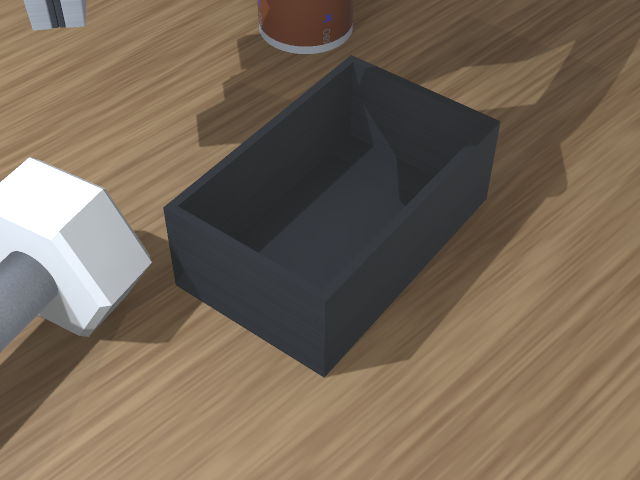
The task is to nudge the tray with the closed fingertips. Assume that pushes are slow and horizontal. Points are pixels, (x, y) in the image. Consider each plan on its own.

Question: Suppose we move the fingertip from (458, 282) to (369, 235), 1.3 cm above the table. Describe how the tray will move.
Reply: It slides along with almost no turn.

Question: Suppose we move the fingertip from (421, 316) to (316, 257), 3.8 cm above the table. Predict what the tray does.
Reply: It slides, and turns clockwise by about 20° (seen from above).

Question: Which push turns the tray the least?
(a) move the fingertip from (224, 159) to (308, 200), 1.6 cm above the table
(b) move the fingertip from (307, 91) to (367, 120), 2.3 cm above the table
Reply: (a)

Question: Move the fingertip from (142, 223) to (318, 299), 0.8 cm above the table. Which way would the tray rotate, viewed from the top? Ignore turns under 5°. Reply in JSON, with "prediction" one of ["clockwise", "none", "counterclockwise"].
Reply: {"prediction": "counterclockwise"}

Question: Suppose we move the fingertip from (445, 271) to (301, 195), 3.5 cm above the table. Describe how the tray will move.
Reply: It slides, and turns clockwise by about 35° (seen from above).

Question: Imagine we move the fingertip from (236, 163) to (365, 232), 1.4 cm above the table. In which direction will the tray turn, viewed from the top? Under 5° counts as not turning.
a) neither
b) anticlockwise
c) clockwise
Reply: a

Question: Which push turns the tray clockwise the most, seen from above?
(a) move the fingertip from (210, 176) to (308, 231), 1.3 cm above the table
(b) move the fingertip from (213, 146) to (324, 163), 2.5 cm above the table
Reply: (b)
